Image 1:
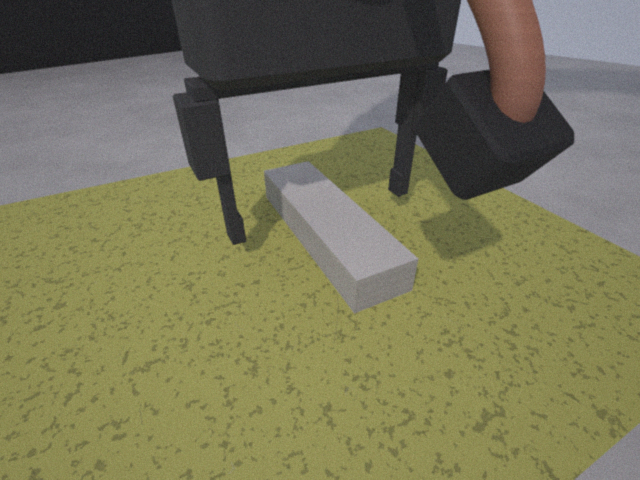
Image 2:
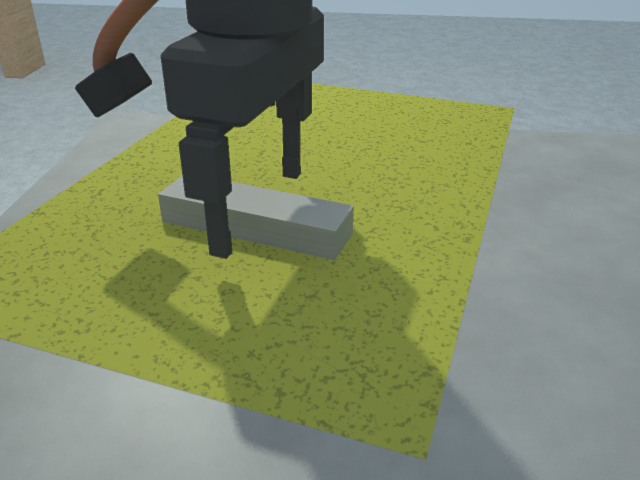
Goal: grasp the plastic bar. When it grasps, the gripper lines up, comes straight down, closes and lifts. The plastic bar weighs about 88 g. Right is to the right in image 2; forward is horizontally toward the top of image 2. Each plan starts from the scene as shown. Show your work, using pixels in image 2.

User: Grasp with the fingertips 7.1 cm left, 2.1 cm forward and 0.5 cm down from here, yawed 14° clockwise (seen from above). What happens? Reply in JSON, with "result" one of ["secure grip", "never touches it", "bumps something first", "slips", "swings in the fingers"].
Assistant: Open fingertips: (102, 234) and (211, 174)
Their height above the table: 0.9 cm
Way in: clear.
The fingers overlap it by 1.2 cm from their tips.
They meet a corner or a slope.
That's too steep for friction to hold.
Answer: {"result": "slips"}

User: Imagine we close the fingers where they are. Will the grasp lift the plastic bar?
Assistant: Open fingertips: (224, 251) and (289, 178)
Their height above the table: 1.4 cm
Way in: clear.
The fingers overlap it by 0.8 cm from their tips.
Width at the pads: 3.4 cm
Once gripped, the pads press on it head-on.
Weight: about 88 g
Center of mass: (255, 213), 0.4 cm horizontally from the middle of where it's gripped
The pads can hold that.
Answer: Yes.

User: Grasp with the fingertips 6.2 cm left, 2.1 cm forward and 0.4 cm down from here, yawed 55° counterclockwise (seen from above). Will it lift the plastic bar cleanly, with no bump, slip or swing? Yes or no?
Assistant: Open fingertips: (146, 173) and (209, 232)
Their height above the table: 1.1 cm
Way in: clear.
The fingers overlap it by 1.1 cm from their tips.
They meet a corner or a slope.
That's too steep for friction to hold.
Answer: No

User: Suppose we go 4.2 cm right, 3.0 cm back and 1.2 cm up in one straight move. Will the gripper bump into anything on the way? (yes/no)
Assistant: Path of the gripper's tip: (260, 211) to (323, 218)
Height above the table: 1.4 cm to 2.6 cm
Nothing is in the way.
Answer: no

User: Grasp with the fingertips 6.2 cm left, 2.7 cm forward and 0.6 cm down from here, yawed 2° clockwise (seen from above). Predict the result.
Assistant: Open fingertips: (131, 234) and (214, 169)
Their height above the table: 0.8 cm
Way in: clear.
The fingers overlap it by 1.4 cm from their tips.
Width at the pads: 3.4 cm
Once gripped, the pads press on it head-on.
Weight: about 88 g
Center of mass: (255, 213), 6.3 cm horizontally from the middle of where it's gripped
The pads can hold that.
Answer: It's held firmly, and lifts cleanly.

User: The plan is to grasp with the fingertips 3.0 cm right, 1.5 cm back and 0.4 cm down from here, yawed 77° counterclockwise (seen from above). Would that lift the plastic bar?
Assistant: Open fingertips: (241, 205) and (374, 251)
Their height above the table: 1.1 cm
Way in: a finger hits the plastic bar at (233, 194).
Answer: No

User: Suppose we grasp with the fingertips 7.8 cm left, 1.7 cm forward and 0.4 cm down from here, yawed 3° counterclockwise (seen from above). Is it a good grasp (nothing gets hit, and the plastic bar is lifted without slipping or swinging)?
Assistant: Open fingertips: (108, 241) and (185, 171)
Their height above the table: 1.0 cm
Way in: clear.
Between the pads: nothing. They close 0.4 cm to the side of it.
Answer: No
